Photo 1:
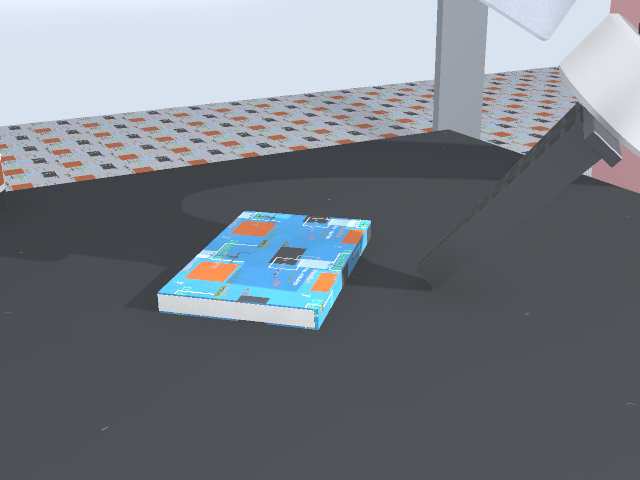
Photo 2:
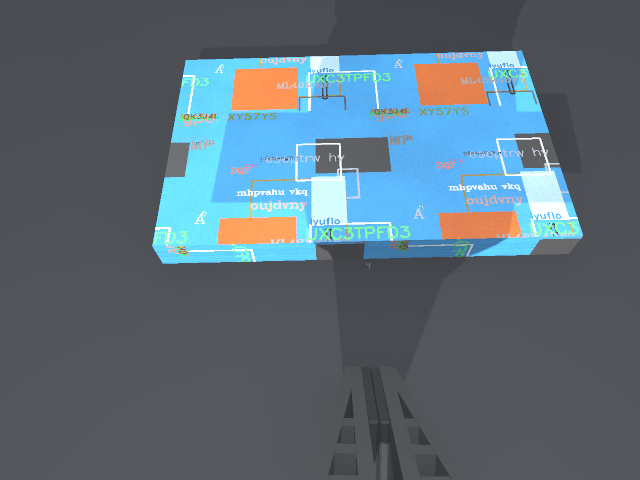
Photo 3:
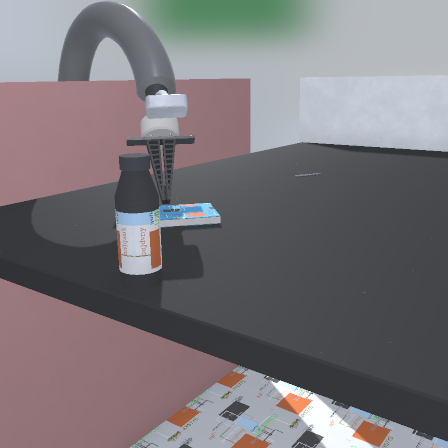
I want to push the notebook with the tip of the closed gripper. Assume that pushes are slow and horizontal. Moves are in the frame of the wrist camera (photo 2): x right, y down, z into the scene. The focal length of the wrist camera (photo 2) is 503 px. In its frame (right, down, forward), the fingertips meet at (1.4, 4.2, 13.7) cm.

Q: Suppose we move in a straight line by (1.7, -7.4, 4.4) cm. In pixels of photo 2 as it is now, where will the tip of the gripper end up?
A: (403, 150)

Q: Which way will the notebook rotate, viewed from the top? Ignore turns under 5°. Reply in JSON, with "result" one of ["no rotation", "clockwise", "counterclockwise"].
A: {"result": "counterclockwise"}
